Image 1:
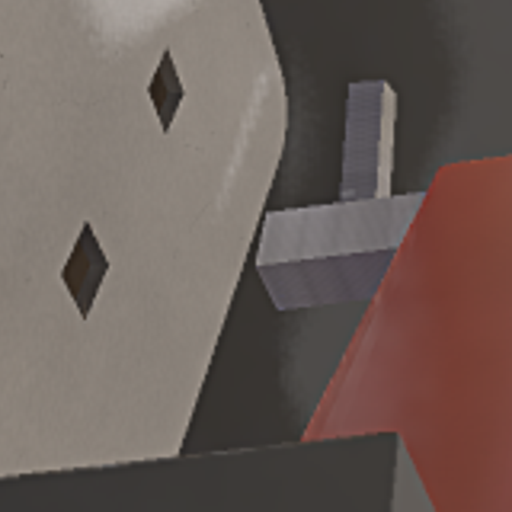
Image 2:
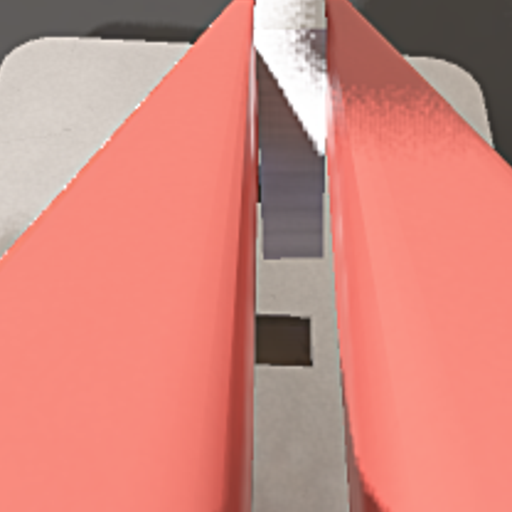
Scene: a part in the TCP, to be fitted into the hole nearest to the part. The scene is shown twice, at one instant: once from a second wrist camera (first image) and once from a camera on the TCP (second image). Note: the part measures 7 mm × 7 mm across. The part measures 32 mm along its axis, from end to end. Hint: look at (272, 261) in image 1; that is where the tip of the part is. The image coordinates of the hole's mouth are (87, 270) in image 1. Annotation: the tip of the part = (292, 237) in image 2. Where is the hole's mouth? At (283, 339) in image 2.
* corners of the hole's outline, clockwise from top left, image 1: (88, 218), (110, 265), (86, 321), (61, 274)
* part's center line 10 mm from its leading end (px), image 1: (367, 249)
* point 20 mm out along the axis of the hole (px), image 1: (275, 272)
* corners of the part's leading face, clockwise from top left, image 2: (263, 216), (321, 215), (323, 258), (262, 259)
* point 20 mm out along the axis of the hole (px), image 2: (296, 241)
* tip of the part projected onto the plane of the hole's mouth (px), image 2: (280, 332)
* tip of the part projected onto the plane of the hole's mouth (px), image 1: (90, 259)
